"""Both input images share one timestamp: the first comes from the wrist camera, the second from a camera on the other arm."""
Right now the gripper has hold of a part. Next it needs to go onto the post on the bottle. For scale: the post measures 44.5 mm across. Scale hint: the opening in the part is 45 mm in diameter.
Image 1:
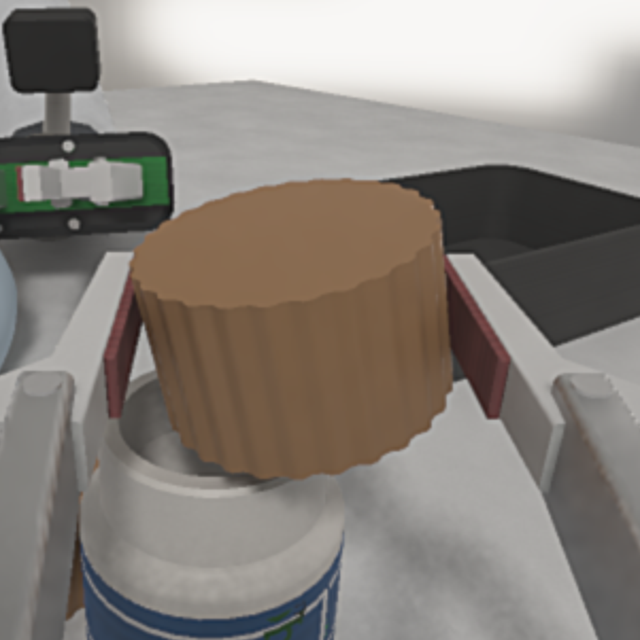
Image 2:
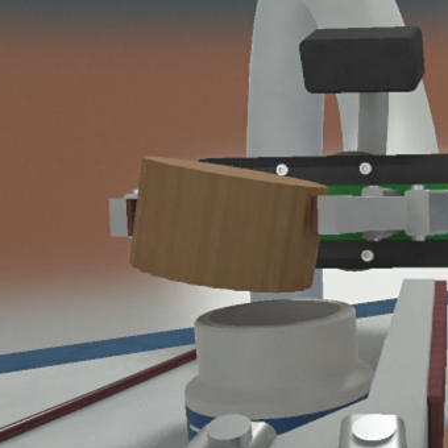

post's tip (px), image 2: (276, 312)
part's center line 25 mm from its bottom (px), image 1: (284, 256)
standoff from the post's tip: 11 mm
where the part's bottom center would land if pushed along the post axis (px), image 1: (303, 431)
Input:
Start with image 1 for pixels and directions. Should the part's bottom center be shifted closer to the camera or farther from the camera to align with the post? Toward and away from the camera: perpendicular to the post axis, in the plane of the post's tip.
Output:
farther
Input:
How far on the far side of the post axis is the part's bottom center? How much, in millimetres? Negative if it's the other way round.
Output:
-4
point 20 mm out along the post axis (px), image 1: (216, 321)
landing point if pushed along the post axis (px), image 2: (226, 309)
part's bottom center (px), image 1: (306, 380)
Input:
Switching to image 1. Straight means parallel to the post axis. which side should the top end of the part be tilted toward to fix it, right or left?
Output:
right
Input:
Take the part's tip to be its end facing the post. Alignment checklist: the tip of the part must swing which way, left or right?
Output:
left
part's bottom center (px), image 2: (223, 272)
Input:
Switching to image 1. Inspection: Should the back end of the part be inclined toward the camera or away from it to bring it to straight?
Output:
The back end should be inclined 3.3° away from the camera.
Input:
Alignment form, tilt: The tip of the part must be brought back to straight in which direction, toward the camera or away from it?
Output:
The tip must be brought back 3.3° toward the camera.
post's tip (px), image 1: (214, 415)
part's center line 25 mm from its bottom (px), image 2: (235, 187)
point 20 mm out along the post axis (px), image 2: (271, 242)
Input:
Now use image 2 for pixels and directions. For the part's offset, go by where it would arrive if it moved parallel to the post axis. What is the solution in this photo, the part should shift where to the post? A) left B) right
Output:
B
